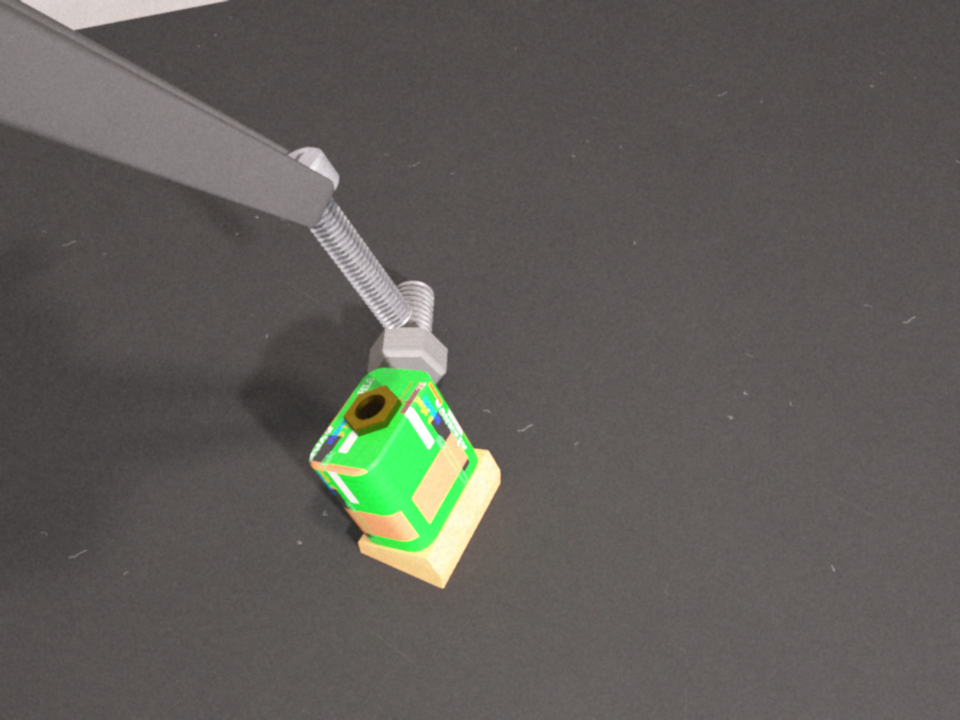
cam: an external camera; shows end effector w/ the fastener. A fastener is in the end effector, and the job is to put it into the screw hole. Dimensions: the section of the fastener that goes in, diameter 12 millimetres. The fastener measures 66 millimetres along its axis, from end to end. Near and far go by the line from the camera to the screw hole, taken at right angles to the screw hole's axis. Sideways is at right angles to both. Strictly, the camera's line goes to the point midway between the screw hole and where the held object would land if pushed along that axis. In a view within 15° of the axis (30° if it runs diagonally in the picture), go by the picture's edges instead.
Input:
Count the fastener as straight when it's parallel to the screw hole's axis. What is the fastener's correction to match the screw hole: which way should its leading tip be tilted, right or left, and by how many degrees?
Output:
Left, 4.6 degrees
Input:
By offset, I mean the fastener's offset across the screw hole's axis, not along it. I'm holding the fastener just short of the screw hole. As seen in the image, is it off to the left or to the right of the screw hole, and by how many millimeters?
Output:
To the right, 25.6 mm
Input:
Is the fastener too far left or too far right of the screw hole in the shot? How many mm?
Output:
Right, 25.6 mm
